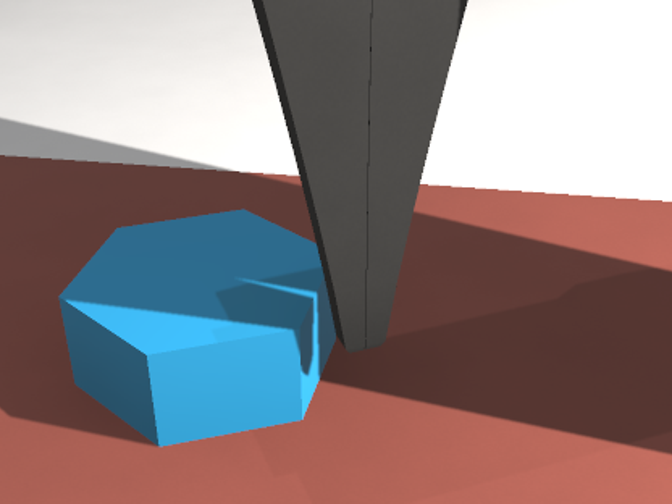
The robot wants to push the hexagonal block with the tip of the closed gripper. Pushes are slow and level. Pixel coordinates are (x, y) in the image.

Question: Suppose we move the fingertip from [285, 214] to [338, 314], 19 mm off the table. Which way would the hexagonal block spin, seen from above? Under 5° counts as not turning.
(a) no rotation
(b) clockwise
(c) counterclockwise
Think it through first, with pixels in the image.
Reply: In the image, it goes mostly down.
The center of mass is at [204, 318]. Projected to the push's height, it's at [203, 301].
The push's line passes right of the center of mass.
Pushing down, right of the center of mass, turns it clockwise.
Answer: b
